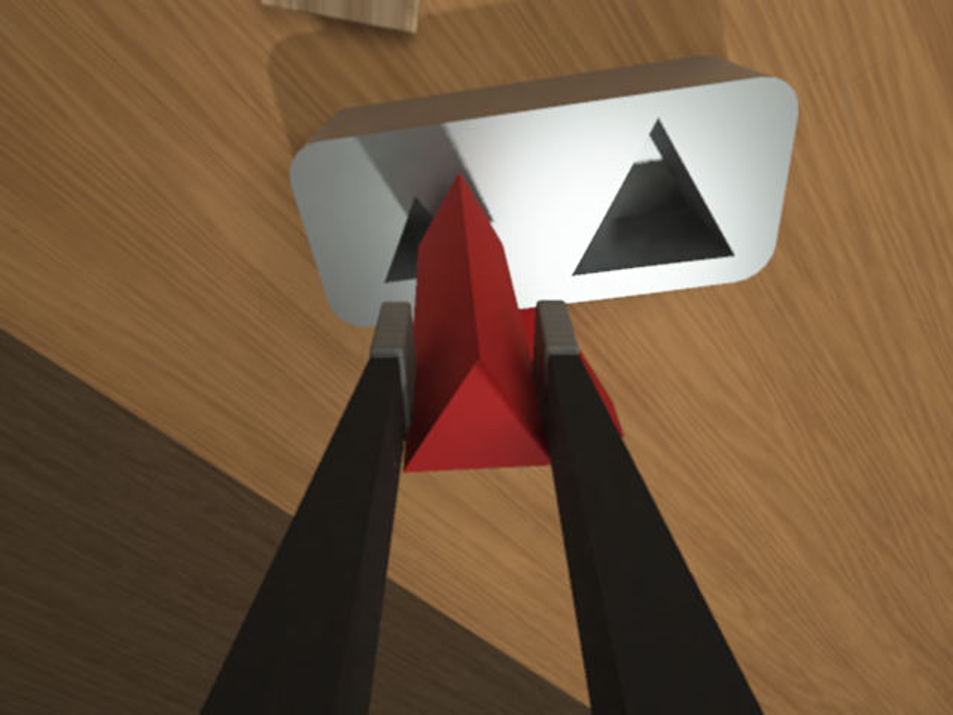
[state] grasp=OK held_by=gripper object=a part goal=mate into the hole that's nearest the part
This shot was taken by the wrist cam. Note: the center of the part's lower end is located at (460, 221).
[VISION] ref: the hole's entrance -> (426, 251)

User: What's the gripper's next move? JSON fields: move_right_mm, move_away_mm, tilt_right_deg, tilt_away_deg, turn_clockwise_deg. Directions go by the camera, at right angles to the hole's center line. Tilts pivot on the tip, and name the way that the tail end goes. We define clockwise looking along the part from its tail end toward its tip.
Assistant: {"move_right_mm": -9.6, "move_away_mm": 14.6, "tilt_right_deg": -3, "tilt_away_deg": 1, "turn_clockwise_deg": -7}

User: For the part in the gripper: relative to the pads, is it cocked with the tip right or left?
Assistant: left

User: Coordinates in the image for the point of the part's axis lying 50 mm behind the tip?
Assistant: (468, 302)

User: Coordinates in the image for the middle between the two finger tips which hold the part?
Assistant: (474, 339)

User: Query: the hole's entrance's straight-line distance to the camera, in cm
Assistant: 18.6 cm

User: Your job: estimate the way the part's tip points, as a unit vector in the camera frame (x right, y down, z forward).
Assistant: [-0.06, -0.56, 0.83]

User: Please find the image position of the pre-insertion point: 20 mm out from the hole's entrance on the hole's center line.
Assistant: (421, 279)

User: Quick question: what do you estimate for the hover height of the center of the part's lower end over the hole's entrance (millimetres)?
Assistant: 8.9 mm

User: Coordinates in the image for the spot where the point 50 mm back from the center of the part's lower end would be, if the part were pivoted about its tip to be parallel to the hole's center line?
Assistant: (457, 304)

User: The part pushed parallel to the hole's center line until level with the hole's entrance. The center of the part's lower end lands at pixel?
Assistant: (460, 211)
